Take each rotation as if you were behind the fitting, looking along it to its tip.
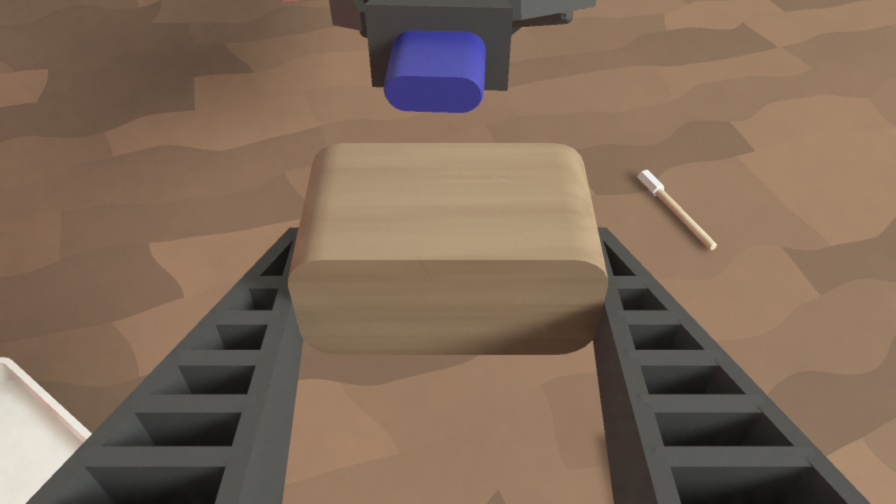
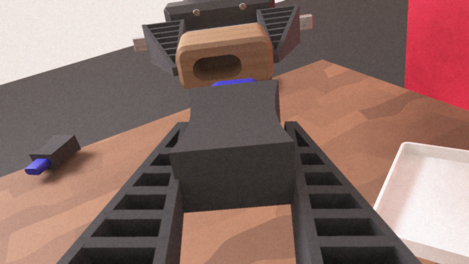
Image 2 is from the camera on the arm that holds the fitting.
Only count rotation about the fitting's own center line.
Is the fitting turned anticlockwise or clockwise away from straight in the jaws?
Anticlockwise
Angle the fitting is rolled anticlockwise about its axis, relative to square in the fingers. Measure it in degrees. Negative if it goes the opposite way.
6
